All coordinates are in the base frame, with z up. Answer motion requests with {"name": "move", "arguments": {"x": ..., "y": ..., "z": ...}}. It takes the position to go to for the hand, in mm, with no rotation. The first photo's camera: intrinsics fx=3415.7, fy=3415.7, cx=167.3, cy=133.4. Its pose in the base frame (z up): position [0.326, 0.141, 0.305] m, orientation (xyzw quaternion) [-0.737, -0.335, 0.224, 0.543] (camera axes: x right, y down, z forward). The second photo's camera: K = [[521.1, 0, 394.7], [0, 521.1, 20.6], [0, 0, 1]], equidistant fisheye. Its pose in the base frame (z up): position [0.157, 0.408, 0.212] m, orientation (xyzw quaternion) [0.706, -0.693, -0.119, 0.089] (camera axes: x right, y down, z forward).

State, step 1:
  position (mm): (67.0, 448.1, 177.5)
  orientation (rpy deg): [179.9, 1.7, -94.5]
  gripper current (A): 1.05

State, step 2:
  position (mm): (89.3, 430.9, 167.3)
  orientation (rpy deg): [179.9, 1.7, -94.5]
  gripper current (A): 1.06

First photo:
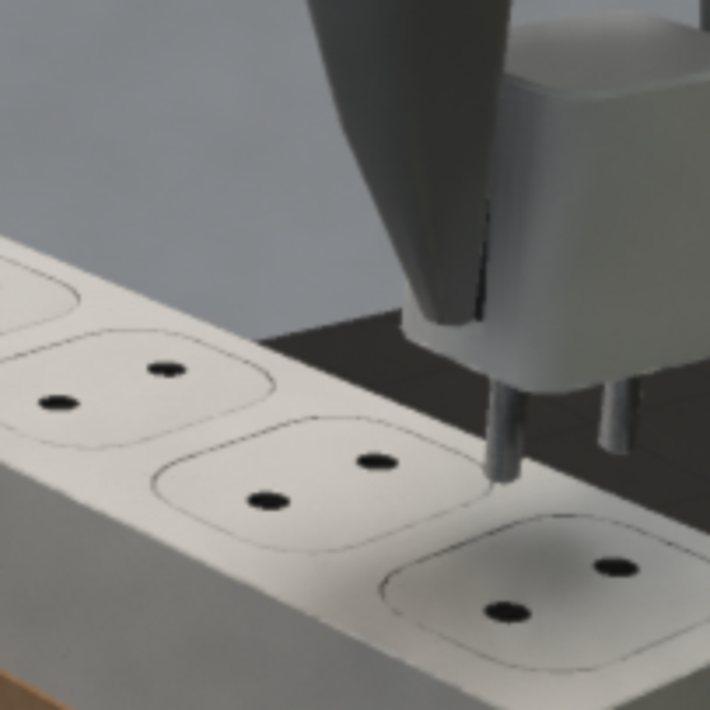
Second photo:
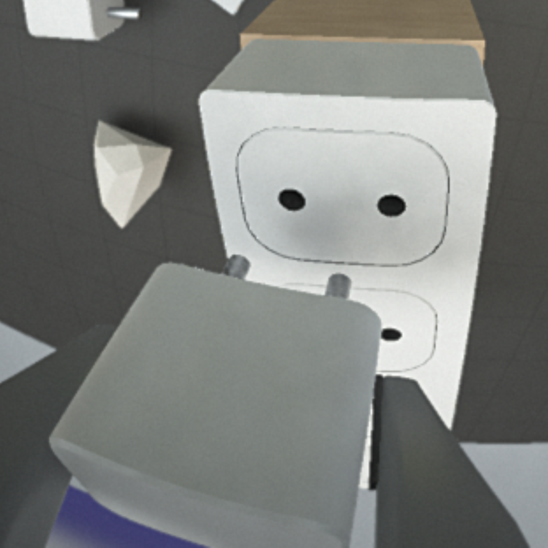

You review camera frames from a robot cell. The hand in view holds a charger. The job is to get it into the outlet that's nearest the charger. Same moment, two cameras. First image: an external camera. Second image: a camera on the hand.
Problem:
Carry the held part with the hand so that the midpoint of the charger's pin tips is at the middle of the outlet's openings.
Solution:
{"name": "move", "arguments": {"x": 98.2, "y": 422.4, "z": 156.8}}

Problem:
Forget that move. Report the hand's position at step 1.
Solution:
(67.0, 448.1, 177.5)
